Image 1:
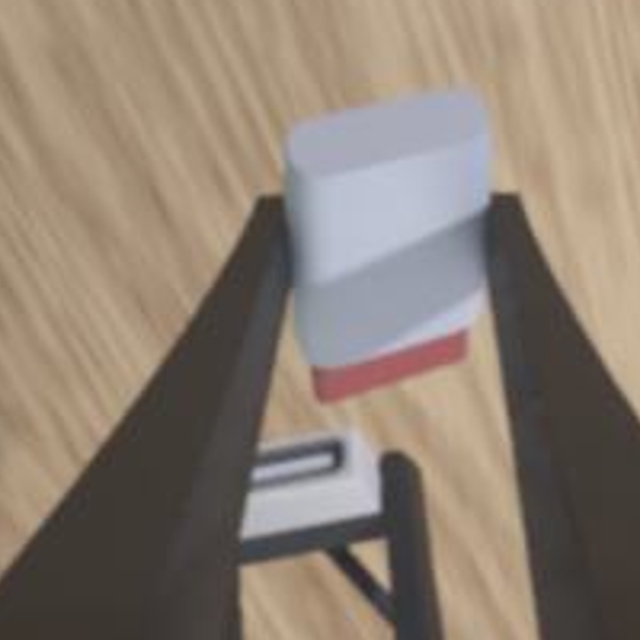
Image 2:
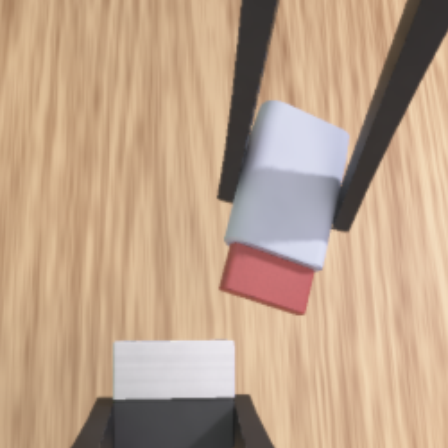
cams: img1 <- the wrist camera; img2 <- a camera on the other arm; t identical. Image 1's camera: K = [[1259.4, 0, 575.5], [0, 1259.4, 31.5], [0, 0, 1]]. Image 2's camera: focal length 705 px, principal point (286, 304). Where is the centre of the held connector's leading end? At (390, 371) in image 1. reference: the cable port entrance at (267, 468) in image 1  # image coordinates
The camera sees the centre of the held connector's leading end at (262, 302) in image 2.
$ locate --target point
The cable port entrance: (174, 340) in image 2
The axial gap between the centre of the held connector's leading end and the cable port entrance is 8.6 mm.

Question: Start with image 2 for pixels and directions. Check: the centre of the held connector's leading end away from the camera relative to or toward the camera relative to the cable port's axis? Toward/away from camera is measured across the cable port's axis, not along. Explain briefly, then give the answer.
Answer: Image 2: leading end at (262, 302), cable port at (174, 340)
Image 1: leading end at (390, 371), cable port at (267, 468)
Let g be the gap along the axis, d the offset away from image 2's camera, and s the offset to the right in image 2
s ≈ 19.8 mm
In image 2 it looks 8.7 mm out along the axis: 1.0 g + 0.01 d = 8.7
In image 1 it looks -1.5 mm out along the axis: 0.5 g + 0.67 d - 0.55 s = -1.5
Solving: g = 8.6 mm, d = 7.6 mm
Answer: away

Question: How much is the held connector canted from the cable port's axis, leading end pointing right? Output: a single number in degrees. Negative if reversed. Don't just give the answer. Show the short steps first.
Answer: Leading end at (262, 302)
30 mm back along its center line: (290, 184)
If it were straight, that would be at (261, 174)
The difference has a component of 30.1 px right
At about 4.19 px/mm, that's 30.1 / 4.19 = 7.2 mm
Its back end leans asin(7.2 / 30) = 14° that way, so its leading end points left
Answer: -14

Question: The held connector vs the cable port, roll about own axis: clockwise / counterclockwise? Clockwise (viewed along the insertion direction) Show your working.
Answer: Across its leading end, its midline runs from (220, 288) to (302, 315)
Matched to the cable port, that would run from (217, 290) to (307, 313)
So it's rolled about 17° counterclockwise
Answer: counterclockwise

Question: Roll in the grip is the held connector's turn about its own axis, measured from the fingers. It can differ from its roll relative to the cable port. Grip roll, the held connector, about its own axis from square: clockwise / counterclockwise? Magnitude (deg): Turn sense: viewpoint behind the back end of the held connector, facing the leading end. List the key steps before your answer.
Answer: Across its leading end, its midline runs from (220, 288) to (302, 315)
Square in the fingers, that would run from (217, 291) to (307, 313)
So it's rolled about 19° counterclockwise
Answer: counterclockwise, 19 degrees

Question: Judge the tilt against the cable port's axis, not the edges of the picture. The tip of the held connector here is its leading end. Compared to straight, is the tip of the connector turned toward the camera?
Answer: Yes

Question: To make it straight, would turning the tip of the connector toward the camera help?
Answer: No
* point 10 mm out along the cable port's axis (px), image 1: (243, 440)
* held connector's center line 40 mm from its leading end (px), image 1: (390, 170)
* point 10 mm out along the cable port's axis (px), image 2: (174, 295)
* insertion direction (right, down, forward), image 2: [0.01, 1.00, -0.04]
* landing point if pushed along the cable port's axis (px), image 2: (262, 339)
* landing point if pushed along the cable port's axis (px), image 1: (405, 397)

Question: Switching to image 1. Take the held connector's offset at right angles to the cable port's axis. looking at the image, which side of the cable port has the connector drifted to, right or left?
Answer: right
